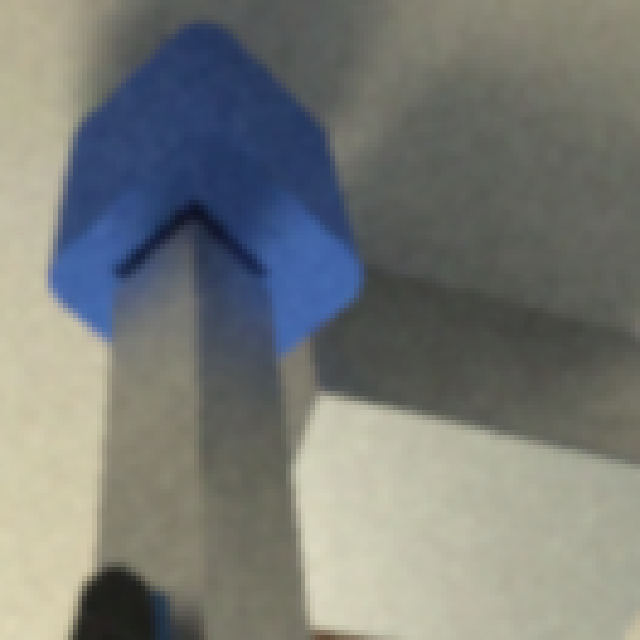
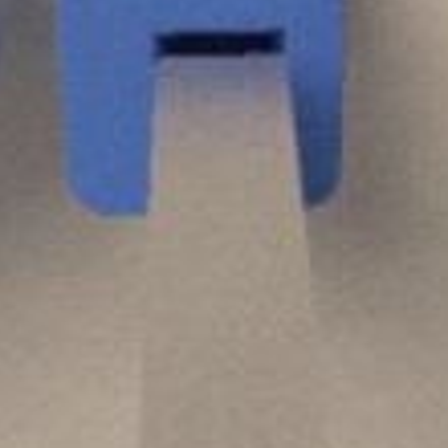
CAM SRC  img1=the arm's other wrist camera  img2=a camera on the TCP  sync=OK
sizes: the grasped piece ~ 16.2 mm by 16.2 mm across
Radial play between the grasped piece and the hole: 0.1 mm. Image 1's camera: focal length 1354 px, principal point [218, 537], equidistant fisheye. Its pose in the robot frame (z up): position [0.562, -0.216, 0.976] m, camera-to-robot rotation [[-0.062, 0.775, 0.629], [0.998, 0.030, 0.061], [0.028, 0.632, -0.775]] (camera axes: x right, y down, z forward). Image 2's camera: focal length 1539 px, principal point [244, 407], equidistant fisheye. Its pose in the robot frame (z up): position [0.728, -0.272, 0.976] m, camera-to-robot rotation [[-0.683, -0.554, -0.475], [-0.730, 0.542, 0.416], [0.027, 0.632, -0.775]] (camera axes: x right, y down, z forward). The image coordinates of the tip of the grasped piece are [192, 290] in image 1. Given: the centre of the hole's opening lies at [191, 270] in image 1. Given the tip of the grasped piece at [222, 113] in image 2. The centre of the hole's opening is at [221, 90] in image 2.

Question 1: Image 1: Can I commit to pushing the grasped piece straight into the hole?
Yes. It's lined up and straight, so guide it straight in.
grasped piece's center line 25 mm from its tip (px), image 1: [194, 382]
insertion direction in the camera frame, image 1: [-0.03, -0.63, 0.77]
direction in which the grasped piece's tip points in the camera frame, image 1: [-0.03, -0.63, 0.77]
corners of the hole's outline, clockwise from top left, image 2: [156, 35], [284, 33], [284, 143], [161, 146]
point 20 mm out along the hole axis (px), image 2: [224, 166]
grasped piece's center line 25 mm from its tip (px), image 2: [225, 216]
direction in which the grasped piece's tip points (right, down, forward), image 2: [-0.03, -0.63, 0.77]
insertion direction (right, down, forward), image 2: [-0.03, -0.63, 0.77]
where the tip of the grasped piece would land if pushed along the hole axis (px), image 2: [221, 90]
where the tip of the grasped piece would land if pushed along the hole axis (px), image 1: [191, 270]
